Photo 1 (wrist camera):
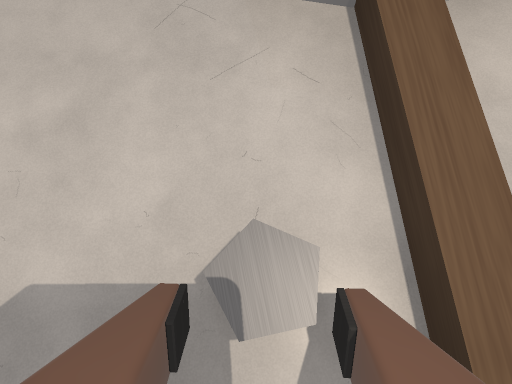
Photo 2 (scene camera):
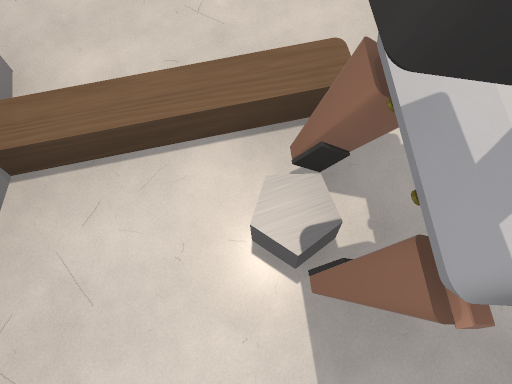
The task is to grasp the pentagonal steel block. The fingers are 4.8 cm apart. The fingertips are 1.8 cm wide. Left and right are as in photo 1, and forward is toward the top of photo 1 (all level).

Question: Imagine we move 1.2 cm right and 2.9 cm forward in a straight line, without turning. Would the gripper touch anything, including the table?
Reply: Yes
